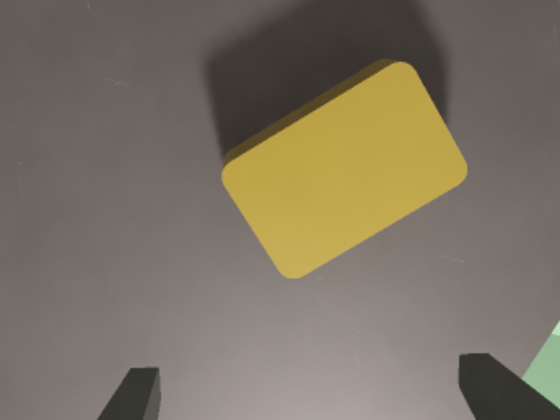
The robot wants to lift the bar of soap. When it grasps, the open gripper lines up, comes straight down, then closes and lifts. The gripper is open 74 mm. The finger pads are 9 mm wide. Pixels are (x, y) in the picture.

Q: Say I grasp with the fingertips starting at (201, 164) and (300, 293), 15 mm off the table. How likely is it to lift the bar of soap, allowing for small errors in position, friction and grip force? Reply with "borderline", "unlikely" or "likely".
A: unlikely
